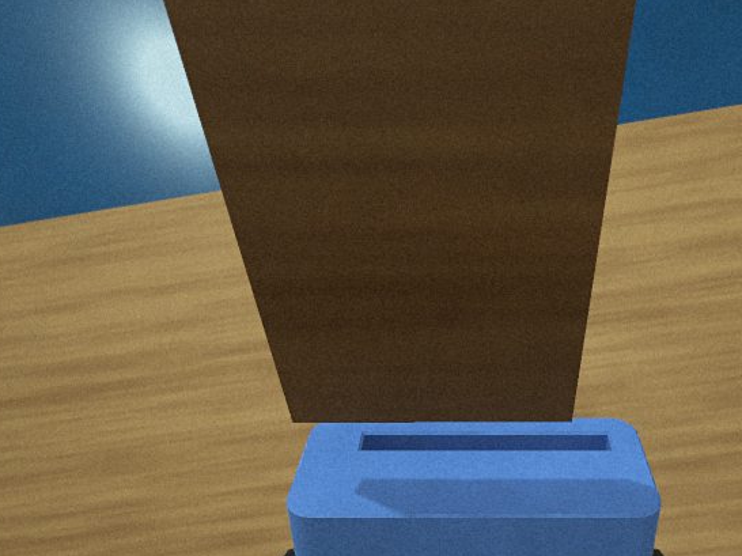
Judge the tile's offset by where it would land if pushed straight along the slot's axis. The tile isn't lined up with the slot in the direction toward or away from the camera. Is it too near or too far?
Too near
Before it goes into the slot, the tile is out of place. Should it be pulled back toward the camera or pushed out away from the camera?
Pushed out
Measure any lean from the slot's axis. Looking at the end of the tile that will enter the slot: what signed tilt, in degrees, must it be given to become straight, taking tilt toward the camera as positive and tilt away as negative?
18°
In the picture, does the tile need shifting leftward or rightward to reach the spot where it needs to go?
It needs shifting rightward.
